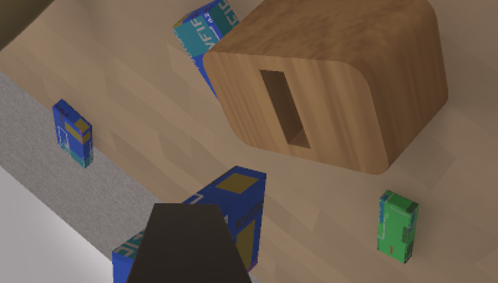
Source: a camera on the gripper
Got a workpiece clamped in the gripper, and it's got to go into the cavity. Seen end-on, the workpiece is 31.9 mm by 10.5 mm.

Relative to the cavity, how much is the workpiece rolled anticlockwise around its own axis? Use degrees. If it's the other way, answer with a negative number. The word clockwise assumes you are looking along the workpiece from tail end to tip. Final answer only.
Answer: -12.8

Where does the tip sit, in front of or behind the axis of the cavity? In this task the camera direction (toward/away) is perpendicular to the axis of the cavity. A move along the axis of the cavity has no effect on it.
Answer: In front

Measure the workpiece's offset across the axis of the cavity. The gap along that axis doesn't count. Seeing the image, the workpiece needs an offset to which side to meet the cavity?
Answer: The left

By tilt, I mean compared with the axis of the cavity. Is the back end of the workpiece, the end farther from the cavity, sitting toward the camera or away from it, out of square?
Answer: Toward the camera

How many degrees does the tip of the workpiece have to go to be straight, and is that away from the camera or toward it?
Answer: 30.3°, toward the camera

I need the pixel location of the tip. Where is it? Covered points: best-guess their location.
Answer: (248, 215)

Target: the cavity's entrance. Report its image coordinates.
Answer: (285, 110)

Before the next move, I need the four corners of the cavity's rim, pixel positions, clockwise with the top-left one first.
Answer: (259, 69), (283, 71), (310, 148), (287, 144)

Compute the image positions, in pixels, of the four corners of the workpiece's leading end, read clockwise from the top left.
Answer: (239, 168), (264, 174), (256, 259), (233, 251)

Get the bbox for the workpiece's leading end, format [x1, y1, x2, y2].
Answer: [233, 168, 264, 259]

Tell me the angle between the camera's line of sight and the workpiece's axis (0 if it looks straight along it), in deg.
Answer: 35.5°

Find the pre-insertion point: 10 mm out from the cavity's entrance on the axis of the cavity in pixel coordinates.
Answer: (268, 127)

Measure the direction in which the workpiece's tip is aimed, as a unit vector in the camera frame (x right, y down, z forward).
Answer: [0.52, -0.45, 0.73]

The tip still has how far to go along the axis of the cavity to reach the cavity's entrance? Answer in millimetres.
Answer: 44.1 mm

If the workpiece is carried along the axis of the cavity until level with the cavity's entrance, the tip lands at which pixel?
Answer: (330, 128)

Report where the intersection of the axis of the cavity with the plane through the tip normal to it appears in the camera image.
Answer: (204, 191)

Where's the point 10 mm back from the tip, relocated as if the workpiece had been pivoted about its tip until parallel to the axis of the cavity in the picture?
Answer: (228, 236)
